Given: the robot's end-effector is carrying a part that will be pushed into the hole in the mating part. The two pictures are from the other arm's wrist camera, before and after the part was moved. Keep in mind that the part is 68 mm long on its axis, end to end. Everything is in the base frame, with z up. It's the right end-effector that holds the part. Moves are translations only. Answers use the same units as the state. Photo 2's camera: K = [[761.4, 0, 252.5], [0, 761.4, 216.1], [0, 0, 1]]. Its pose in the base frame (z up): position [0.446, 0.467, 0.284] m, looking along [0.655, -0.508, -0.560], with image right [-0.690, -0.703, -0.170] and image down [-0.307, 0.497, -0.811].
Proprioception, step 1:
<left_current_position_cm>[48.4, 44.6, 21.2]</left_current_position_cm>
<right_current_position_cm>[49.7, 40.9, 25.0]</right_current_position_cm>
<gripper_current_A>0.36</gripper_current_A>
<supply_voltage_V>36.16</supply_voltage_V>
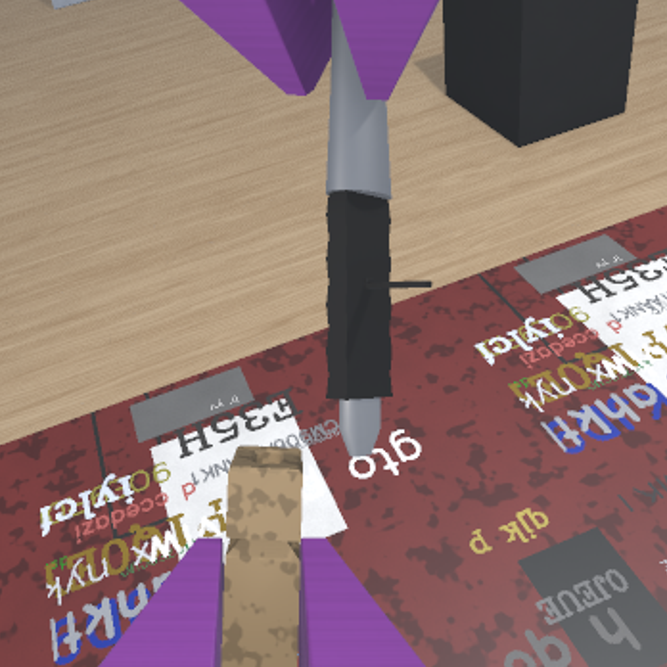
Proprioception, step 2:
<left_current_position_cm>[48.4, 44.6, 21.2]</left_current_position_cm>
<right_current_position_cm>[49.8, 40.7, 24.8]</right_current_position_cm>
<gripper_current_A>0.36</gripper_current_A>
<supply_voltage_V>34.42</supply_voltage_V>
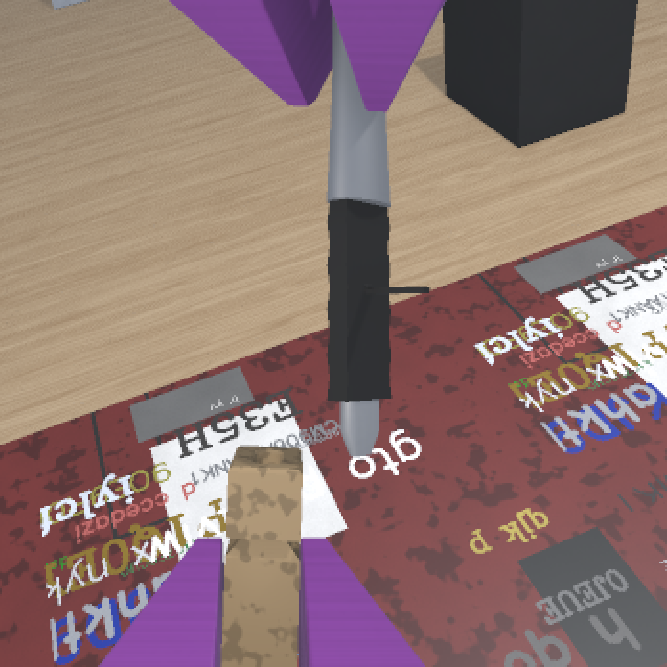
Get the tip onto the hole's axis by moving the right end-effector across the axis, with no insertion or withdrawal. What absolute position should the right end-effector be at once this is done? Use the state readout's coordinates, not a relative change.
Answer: [50.5, 41.3, 25.0]
